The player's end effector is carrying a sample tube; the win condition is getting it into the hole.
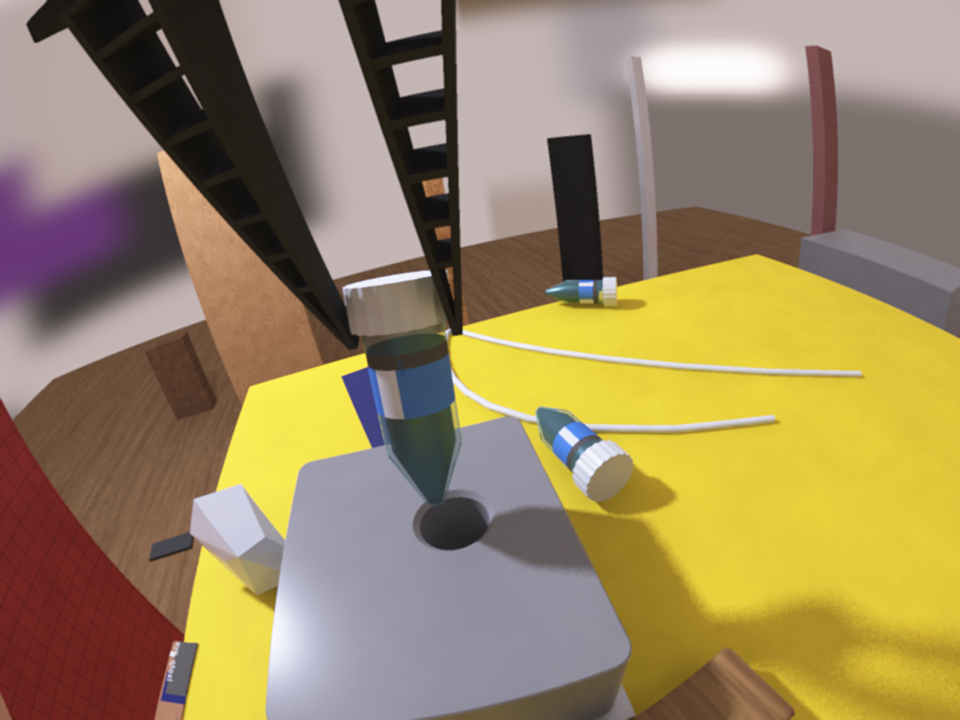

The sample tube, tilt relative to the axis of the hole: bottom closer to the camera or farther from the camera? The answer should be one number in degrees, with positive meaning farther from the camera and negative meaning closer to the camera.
-10.6
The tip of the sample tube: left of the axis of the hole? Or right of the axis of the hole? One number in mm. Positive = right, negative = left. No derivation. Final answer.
-3.9
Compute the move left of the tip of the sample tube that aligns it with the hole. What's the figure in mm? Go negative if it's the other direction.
-3.9
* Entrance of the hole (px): (453, 518)
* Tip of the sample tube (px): (435, 501)
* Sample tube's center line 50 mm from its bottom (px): (407, 354)
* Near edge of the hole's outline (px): (461, 544)
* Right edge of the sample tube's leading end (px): (444, 499)
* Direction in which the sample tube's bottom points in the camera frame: [0.12, 0.95, 0.28]
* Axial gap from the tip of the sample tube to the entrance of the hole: 9.9 mm
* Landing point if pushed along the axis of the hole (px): (442, 521)
